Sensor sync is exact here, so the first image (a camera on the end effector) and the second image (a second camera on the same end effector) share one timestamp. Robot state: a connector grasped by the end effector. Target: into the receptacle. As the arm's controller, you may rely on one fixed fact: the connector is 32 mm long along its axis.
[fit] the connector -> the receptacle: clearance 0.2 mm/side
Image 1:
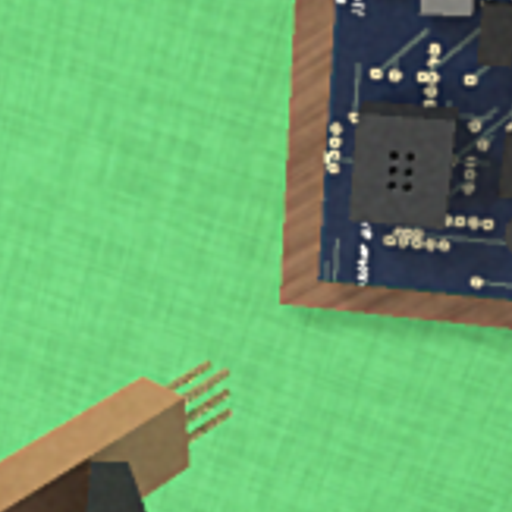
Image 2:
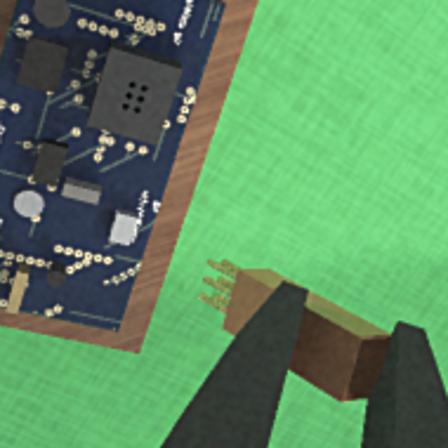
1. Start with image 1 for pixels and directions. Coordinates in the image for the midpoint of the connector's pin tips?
(219, 388)
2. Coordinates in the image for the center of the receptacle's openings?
(401, 171)
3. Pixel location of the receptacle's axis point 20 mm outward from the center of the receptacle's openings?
(388, 210)
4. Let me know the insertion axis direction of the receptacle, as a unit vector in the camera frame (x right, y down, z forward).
[0.27, -0.38, 0.88]
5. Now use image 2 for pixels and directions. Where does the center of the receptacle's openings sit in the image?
(134, 97)
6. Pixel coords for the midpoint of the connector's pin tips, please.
(212, 278)
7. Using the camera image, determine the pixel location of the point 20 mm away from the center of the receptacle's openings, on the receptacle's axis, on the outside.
(134, 123)
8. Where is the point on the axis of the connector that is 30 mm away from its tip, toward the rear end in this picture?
(357, 362)
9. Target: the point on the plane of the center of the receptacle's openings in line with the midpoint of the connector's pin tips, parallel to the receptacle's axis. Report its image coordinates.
(184, 115)
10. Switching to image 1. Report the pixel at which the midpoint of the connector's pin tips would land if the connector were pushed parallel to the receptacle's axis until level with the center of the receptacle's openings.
(331, 162)
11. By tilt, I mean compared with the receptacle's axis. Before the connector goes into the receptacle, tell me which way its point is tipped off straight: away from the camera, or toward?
Toward
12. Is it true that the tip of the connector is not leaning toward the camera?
No
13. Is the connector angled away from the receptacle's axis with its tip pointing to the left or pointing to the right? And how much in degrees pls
Right, 26°
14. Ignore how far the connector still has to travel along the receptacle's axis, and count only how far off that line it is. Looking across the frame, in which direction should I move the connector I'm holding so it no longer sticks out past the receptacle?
To the right.
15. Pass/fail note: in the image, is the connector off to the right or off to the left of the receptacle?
Off to the left
